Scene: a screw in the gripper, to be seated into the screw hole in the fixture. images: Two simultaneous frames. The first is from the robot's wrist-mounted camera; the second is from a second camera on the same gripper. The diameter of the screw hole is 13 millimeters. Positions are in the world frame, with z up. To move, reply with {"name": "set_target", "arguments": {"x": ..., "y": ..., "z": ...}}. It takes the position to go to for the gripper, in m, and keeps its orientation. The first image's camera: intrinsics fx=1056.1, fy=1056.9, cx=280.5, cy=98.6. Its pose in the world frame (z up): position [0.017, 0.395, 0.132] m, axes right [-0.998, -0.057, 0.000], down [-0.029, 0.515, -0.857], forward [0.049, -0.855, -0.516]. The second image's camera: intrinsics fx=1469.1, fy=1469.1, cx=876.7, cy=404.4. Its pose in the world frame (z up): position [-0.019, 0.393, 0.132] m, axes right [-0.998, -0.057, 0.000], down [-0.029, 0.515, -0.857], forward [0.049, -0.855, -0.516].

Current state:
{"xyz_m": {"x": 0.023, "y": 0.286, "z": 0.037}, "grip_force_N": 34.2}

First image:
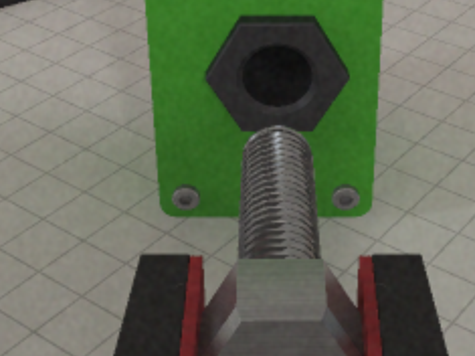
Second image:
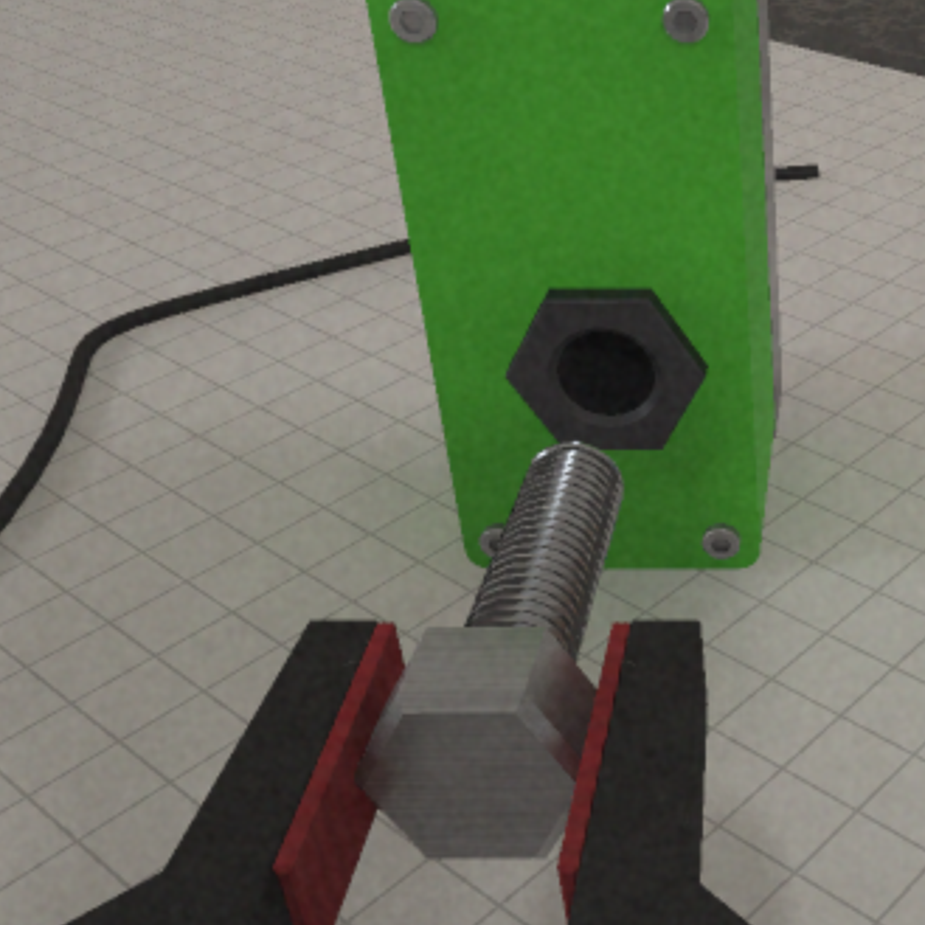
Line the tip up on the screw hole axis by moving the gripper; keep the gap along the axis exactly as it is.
{"name": "set_target", "arguments": {"x": 0.023, "y": 0.286, "z": 0.038}}
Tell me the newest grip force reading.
34.2 N
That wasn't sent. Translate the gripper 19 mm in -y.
{"name": "set_target", "arguments": {"x": 0.023, "y": 0.267, "z": 0.037}}
